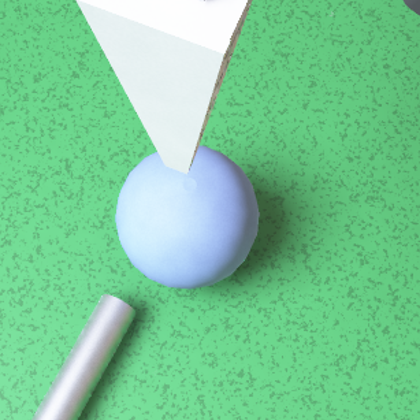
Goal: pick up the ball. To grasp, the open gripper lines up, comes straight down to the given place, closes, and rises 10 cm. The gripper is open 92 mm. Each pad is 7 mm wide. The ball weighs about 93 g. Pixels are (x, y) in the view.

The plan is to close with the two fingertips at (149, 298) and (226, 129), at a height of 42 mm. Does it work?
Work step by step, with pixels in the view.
Way in: clear.
The fingers overlap it by 25 mm from their tips.
Width at the pads: 63 mm
Once gripped, the pads press on it about 10° from head-on.
Weight: about 93 g
Center of mass: (187, 217), 1 mm horizontally from the middle of where it's gripped
The pads can hold that.
Answer: Yes
